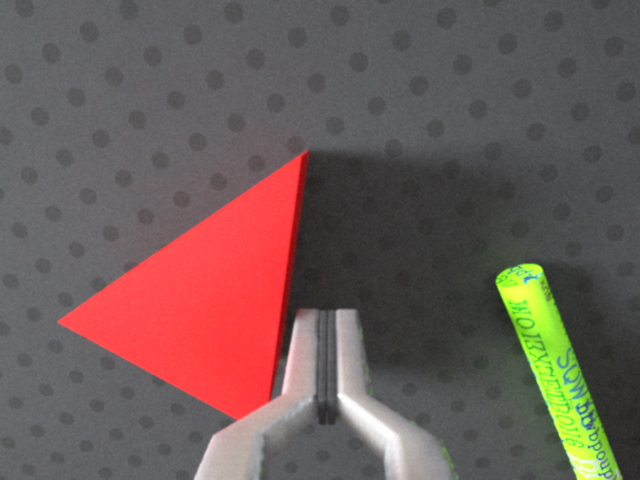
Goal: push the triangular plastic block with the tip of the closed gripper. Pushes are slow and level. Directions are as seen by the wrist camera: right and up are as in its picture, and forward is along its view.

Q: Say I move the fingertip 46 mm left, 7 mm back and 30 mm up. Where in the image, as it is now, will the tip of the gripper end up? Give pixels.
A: (173, 226)

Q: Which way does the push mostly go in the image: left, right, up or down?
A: left

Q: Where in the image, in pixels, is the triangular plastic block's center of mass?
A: (224, 285)

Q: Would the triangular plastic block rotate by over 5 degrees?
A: Yes.
